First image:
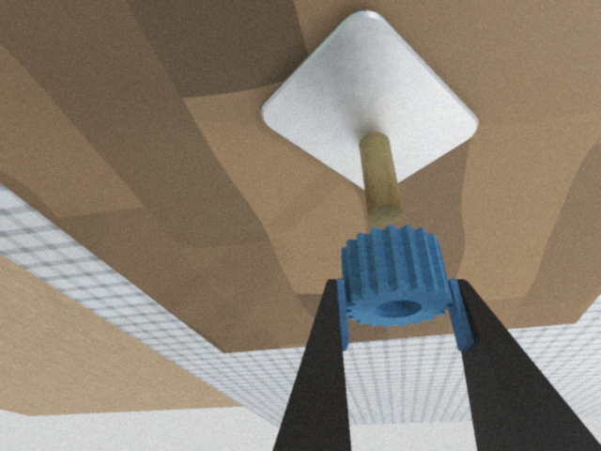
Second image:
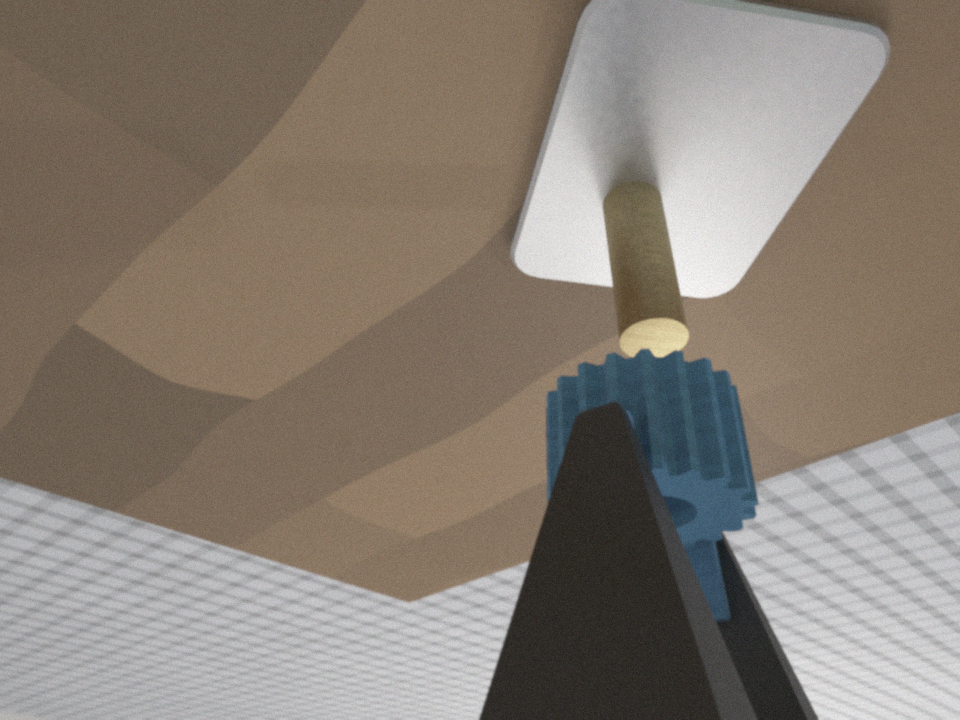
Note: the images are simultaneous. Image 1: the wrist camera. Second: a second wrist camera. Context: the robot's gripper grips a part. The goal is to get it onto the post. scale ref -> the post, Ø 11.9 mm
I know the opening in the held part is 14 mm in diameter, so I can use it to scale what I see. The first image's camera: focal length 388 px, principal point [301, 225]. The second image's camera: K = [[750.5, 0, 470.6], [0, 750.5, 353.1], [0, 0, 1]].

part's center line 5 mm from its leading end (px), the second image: [641, 428]

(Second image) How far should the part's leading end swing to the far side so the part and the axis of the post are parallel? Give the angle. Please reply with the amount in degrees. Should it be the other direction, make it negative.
1
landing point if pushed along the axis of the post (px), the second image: [631, 347]

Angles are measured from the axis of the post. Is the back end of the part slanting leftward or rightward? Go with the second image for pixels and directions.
It slants leftward.

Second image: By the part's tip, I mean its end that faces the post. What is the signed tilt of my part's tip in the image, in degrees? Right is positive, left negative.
2°

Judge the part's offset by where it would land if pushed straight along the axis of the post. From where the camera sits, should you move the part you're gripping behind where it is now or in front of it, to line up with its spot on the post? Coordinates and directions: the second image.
In front

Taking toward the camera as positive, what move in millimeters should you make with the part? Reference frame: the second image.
1.5 mm
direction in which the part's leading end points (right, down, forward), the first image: [0.00, -0.83, 0.56]
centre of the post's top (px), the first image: [385, 215]
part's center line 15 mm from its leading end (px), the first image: [395, 293]
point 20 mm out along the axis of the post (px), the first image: [394, 267]
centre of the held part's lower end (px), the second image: [639, 402]
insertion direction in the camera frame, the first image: [0.00, -0.81, 0.58]
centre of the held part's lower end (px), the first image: [388, 251]
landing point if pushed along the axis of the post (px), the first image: [384, 222]
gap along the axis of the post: 11.6 mm
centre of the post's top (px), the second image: [653, 339]
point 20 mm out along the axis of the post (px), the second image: [670, 439]
